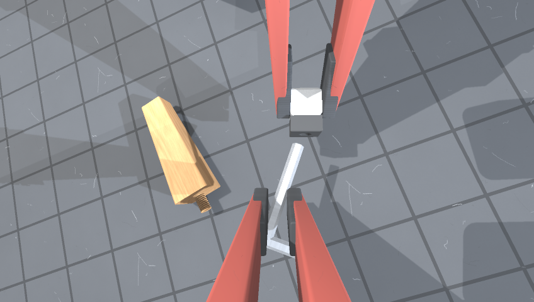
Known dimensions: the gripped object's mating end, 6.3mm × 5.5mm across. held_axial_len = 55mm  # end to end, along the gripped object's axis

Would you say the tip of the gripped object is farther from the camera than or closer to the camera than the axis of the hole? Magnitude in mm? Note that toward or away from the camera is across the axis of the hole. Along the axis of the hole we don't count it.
Can't tell exactly from this view: somewhere between 7.0 mm closer and 5.0 mm farther. I'd look again from closer, or from another side.
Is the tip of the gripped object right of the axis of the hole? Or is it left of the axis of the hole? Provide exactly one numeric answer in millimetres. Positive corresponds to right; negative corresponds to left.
-3.8
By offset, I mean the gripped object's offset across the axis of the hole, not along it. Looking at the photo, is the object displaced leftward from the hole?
Yes
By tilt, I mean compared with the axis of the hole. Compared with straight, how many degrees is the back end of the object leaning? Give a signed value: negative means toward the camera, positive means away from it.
-5°
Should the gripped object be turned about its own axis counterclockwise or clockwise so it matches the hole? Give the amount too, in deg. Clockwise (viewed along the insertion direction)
Unclear from this view: somewhere between 24° clockwise and 15° counterclockwise. I'd look again from closer, or from another side.
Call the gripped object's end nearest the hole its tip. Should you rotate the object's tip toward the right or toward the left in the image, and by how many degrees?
Toward the left, 19°
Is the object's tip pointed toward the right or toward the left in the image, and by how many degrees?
Toward the right, 19°
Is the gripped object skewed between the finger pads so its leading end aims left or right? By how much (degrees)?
20° right
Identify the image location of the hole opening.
[305, 134]
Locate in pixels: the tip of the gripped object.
[298, 144]
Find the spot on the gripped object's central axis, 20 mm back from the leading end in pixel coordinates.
[286, 180]
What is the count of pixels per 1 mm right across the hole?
1.9
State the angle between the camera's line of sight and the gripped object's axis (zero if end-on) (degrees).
76
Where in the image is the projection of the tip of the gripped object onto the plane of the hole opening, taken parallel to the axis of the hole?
[298, 133]
